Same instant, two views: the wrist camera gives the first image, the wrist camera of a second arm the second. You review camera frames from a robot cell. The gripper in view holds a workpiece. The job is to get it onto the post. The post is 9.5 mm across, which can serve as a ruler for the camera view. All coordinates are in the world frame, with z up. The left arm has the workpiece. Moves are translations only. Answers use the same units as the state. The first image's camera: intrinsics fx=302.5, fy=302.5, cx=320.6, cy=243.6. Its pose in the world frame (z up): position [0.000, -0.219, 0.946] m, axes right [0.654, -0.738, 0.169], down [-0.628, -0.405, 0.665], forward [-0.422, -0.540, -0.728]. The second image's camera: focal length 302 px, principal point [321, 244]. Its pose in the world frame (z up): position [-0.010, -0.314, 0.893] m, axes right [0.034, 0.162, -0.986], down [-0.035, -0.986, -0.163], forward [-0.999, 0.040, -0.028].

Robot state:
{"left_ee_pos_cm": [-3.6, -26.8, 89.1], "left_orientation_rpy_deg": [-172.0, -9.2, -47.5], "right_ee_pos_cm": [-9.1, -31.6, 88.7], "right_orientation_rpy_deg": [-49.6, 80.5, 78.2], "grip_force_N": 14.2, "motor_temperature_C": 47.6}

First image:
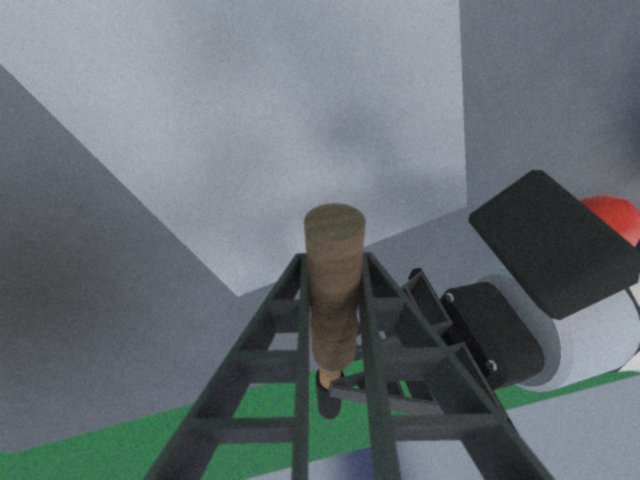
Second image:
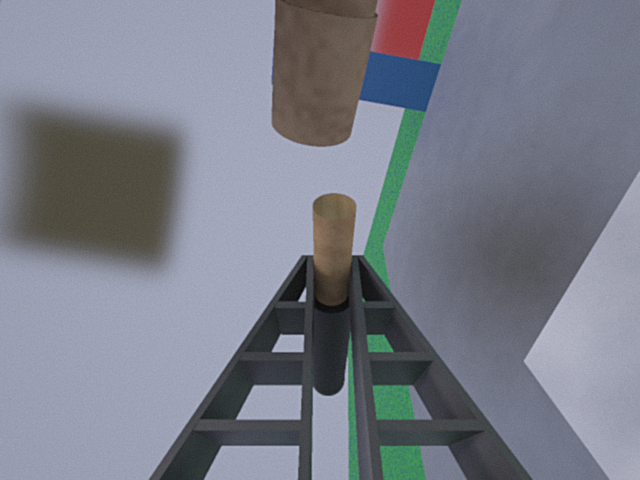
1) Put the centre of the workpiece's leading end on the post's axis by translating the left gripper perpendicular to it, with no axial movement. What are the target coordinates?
[-3.5, -26.8, 88.6]

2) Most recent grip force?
14.2 N

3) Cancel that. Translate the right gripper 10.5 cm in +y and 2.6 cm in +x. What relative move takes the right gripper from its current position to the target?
[2.6, 10.5, 0.0]
